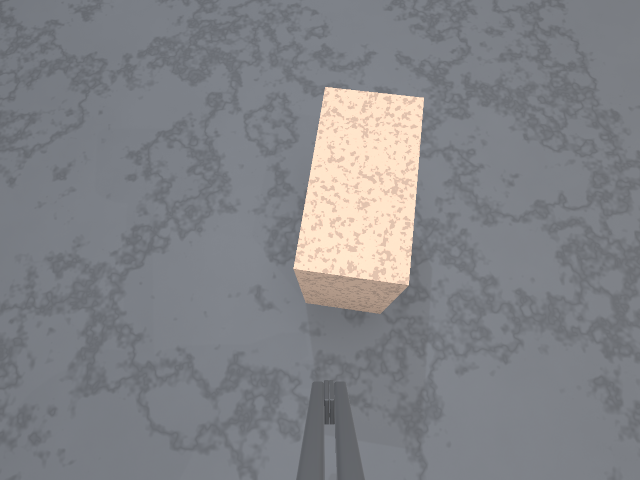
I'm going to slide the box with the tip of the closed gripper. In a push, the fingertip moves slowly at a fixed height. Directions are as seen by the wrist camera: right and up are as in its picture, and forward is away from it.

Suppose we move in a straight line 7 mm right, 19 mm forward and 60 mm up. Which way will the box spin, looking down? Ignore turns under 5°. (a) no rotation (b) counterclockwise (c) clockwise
a

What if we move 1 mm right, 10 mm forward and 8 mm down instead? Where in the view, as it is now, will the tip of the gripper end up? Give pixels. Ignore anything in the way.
[330, 398]

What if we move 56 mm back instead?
[333, 455]

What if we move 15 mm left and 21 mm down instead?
[297, 435]
